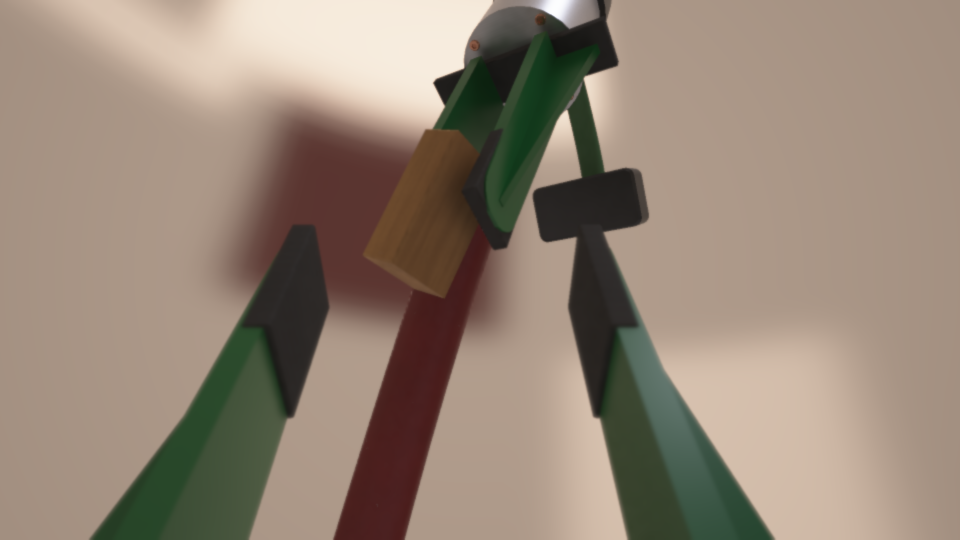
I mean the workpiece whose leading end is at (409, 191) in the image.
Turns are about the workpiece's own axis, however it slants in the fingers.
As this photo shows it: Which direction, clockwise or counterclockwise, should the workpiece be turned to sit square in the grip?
Counterclockwise
